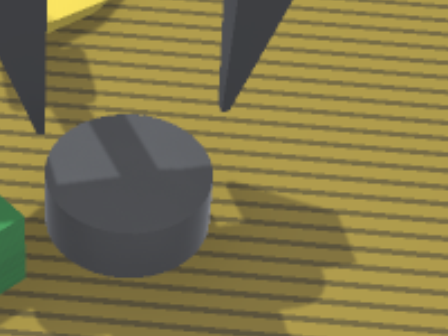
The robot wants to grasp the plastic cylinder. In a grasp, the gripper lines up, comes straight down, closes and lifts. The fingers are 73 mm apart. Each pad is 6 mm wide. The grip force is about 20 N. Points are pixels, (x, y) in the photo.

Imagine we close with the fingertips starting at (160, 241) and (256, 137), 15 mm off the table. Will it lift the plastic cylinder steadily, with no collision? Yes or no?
No
